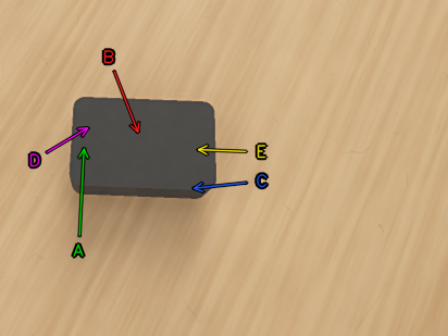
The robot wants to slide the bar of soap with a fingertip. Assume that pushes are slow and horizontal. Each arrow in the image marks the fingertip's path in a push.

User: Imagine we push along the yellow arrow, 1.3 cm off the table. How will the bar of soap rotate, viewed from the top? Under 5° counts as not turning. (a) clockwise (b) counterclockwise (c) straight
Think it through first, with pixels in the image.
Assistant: The push goes from [246, 151] to [198, 149].
In the image, it goes mostly left.
The center of mass is at [141, 148].
The push's line passes through the center of mass.
Pushing left, through the center of mass, slides it with almost no turn.
Answer: c
